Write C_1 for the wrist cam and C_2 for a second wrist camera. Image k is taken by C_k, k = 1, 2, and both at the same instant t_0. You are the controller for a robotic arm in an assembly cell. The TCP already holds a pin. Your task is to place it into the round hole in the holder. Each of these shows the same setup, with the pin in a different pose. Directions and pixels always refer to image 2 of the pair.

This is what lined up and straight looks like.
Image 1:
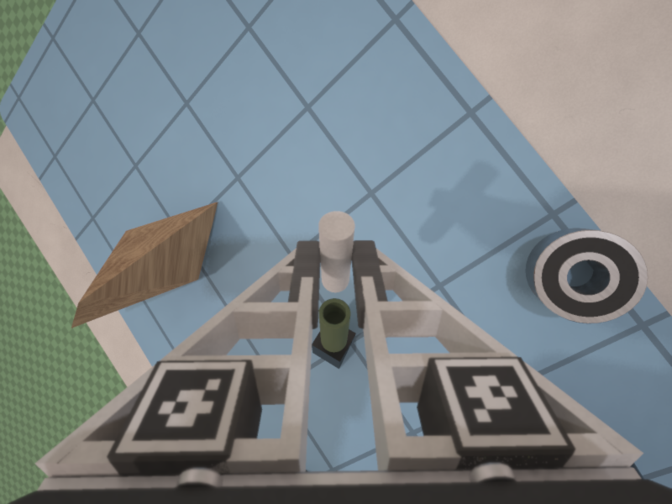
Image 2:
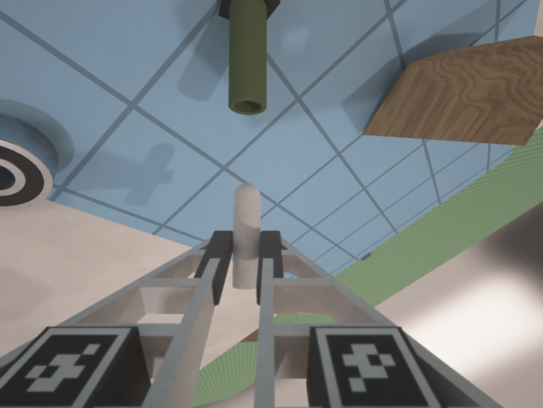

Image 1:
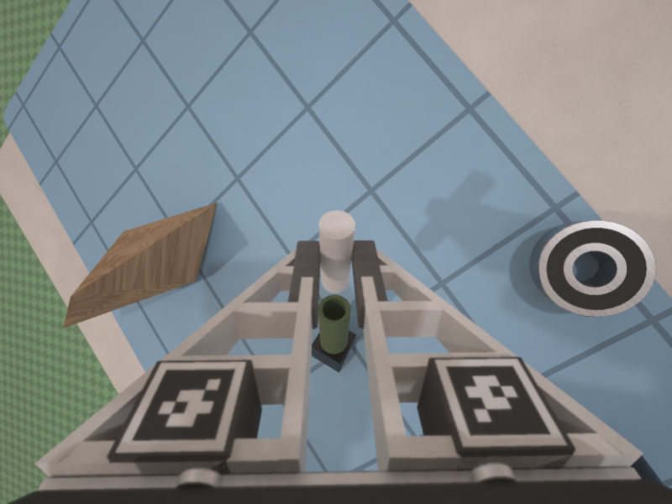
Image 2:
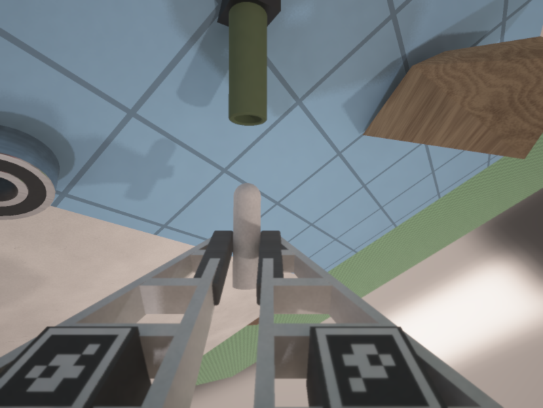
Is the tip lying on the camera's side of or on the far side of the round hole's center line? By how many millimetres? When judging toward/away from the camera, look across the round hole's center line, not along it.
Camera's side, 1.6 mm
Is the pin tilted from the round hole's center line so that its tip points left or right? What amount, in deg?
Right, 0.5°
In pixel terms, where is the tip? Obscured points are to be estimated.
(247, 183)
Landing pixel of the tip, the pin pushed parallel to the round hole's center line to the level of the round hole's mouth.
(247, 118)

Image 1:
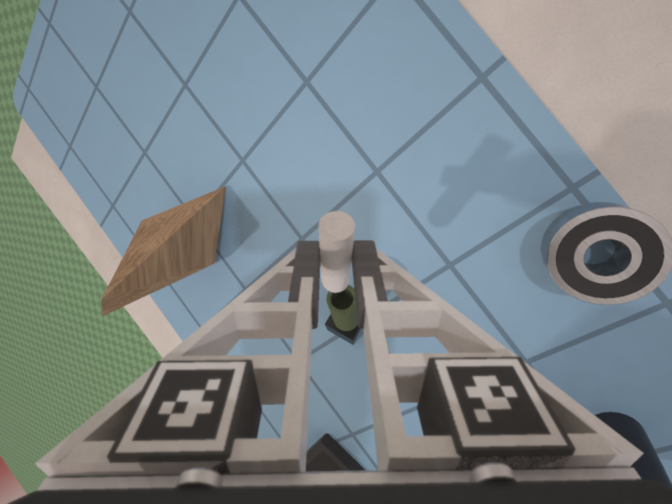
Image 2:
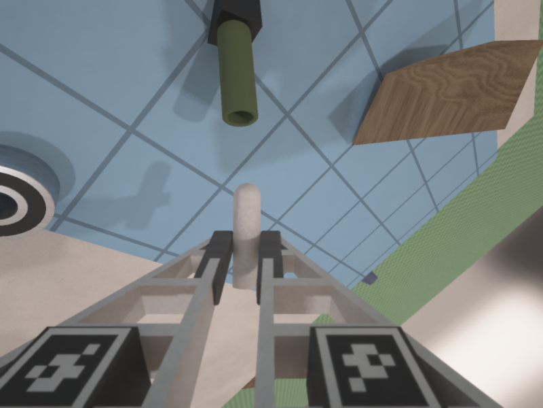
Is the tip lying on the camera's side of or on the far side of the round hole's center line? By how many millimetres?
Camera's side, 2.9 mm
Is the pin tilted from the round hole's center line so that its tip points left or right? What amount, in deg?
Right, 4.7°
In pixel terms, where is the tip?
(247, 183)
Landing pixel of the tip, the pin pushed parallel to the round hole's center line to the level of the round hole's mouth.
(241, 114)
